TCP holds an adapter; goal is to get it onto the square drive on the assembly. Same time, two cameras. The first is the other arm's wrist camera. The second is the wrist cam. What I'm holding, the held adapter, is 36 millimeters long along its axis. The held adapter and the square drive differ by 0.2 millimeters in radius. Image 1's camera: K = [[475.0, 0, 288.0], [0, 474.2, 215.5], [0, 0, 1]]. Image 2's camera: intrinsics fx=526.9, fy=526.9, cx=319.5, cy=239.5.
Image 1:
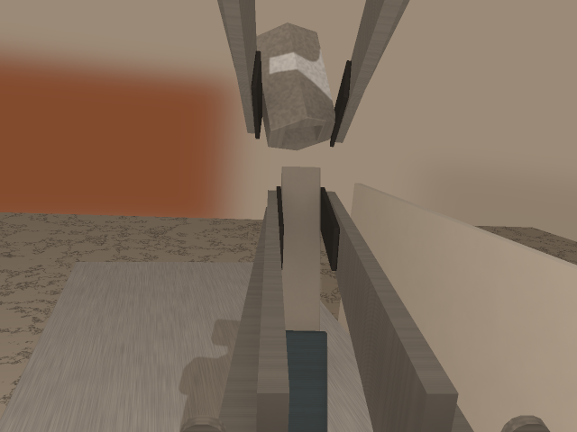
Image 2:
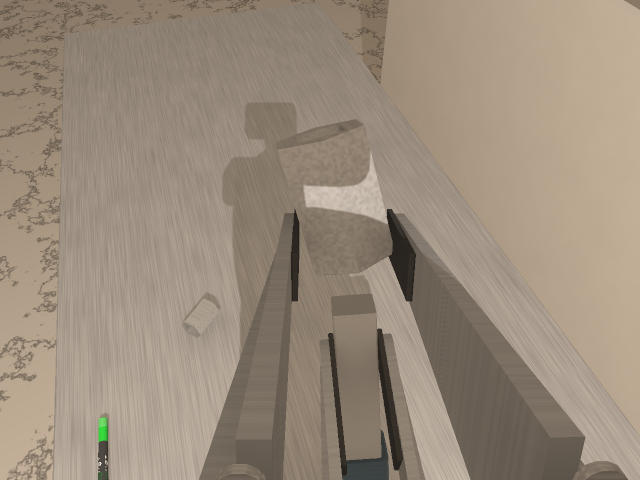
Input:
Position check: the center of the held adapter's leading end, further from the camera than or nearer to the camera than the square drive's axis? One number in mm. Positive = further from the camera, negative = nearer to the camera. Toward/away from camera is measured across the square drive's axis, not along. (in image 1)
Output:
2
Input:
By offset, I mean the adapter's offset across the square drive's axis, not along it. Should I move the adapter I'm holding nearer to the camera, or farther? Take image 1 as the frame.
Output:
I should move it nearer.
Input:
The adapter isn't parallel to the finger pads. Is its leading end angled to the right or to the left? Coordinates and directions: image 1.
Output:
Right
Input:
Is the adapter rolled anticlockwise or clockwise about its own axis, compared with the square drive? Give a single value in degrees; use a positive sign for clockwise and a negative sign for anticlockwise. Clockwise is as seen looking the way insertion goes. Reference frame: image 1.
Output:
-5
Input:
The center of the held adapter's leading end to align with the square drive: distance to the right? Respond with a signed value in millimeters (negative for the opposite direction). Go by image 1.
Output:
0
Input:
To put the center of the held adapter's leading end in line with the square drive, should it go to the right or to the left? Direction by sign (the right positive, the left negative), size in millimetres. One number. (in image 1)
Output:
0
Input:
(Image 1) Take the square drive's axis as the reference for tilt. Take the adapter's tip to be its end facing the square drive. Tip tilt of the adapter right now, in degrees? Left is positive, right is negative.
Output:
-11°
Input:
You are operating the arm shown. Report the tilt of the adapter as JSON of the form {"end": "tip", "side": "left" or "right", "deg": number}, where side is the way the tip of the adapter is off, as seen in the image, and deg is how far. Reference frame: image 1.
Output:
{"end": "tip", "side": "right", "deg": 11}
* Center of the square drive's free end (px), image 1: (300, 173)
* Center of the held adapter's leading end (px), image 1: (301, 135)
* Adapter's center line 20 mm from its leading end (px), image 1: (291, 85)
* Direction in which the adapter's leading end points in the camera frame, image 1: [0.18, 0.95, -0.25]
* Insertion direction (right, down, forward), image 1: [-0.02, 0.97, -0.26]
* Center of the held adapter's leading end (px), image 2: (351, 256)
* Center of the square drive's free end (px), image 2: (352, 304)
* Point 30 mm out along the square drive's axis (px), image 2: (347, 207)
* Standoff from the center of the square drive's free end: 15 mm
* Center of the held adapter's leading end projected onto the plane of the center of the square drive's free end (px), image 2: (353, 301)
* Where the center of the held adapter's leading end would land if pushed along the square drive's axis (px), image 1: (301, 175)
